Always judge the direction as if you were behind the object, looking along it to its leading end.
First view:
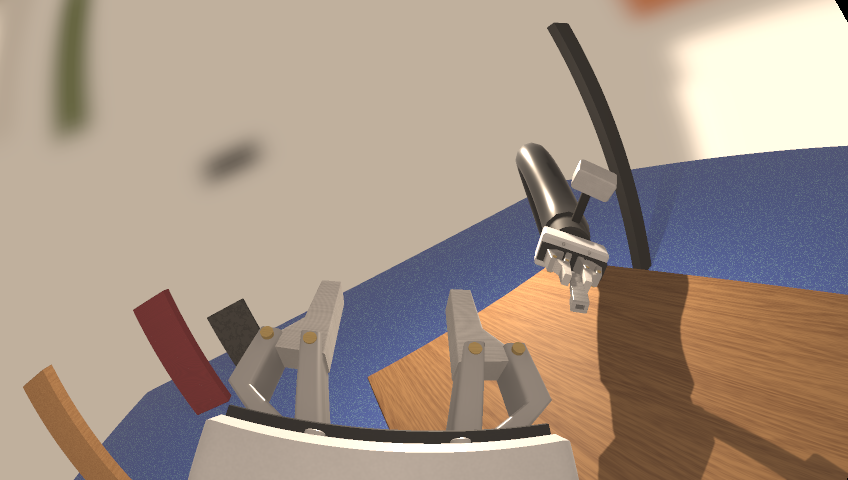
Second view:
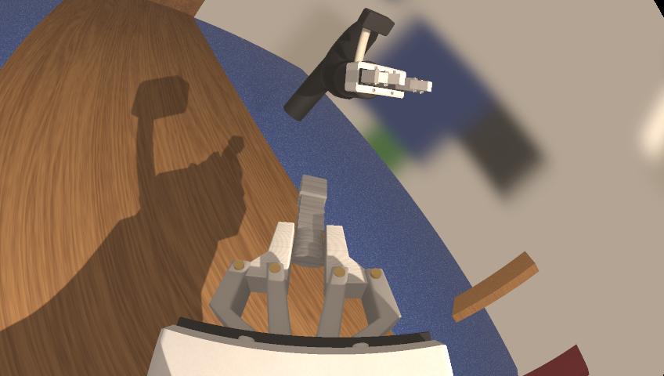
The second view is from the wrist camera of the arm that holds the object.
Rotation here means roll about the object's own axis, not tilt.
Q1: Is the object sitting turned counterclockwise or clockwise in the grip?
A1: Clockwise
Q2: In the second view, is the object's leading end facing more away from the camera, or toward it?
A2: Away
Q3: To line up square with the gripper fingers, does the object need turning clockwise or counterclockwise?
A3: Counterclockwise
